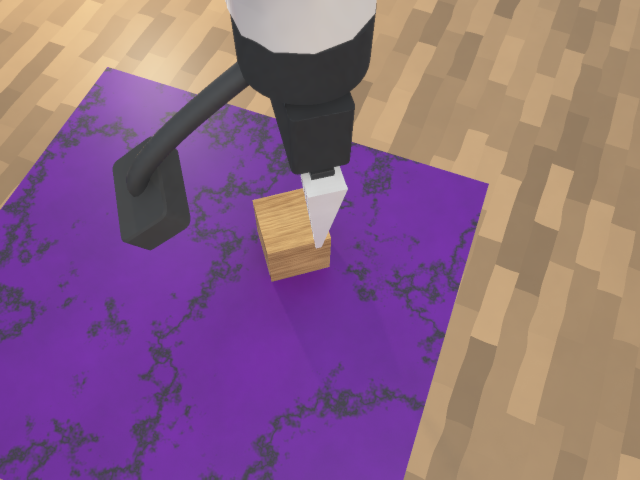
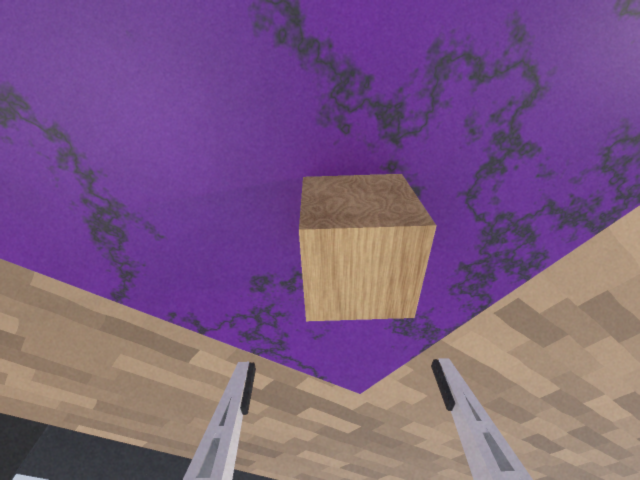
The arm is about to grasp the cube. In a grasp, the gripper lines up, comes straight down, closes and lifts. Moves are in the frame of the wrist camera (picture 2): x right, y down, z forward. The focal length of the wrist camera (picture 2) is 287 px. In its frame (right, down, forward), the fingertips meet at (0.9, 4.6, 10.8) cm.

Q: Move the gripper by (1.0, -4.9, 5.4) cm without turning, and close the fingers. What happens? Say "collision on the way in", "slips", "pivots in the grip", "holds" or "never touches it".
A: holds
